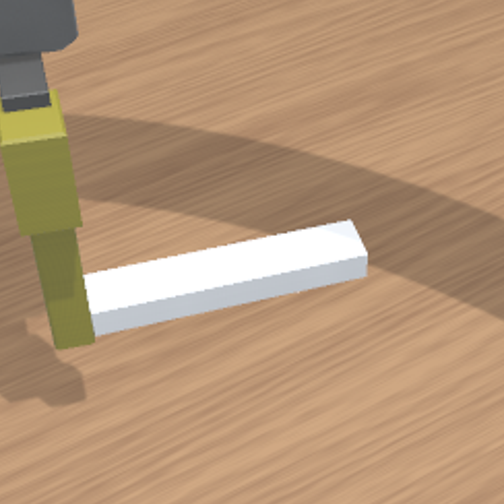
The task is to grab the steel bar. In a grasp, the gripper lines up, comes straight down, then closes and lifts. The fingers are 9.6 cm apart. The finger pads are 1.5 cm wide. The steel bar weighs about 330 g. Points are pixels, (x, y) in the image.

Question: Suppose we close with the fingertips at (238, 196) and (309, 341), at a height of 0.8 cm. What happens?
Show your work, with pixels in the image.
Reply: Way in: clear.
The fingers overlap it by 0.7 cm from their tips.
Width at the pads: 2.3 cm
Once gripped, the pads press on it head-on.
Weight: about 330 g
Center of mass: (227, 276), 2.1 cm horizontally from the middle of where it's gripped
The pads can hold that.
Answer: It's held firmly, and lifts cleanly.
